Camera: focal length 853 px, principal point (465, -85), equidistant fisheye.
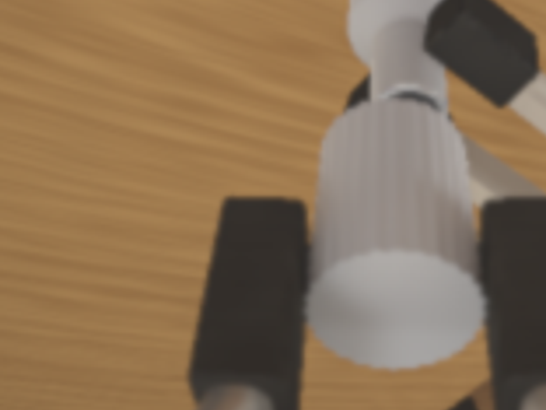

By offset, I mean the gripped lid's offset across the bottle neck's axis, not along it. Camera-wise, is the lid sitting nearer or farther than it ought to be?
nearer

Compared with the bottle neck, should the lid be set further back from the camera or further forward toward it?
Further back

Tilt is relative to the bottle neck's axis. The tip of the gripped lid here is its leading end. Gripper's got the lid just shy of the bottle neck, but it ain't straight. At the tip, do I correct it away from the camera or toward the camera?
Toward

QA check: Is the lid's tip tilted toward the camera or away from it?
The tip is tilted 4° away from the camera.

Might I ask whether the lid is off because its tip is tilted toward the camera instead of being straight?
No

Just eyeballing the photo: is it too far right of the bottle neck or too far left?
It's too far left.
